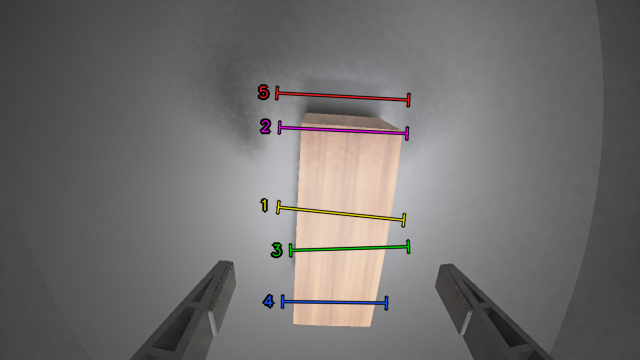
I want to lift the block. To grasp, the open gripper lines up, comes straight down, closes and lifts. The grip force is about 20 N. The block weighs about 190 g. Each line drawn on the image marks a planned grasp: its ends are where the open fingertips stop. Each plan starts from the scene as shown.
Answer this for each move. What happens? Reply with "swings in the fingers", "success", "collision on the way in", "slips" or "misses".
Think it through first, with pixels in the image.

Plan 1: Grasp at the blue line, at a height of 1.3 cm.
Open fingertips: [282, 301] and [386, 303]
Way in: clear.
Between the pads: nothing. They close 1.0 cm to the side of it.
Answer: misses

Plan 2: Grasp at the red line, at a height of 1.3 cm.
Open fingertips: [277, 93] and [408, 100]
Way in: clear.
Between the pads: nothing. They close 0.7 cm to the side of it.
Answer: misses
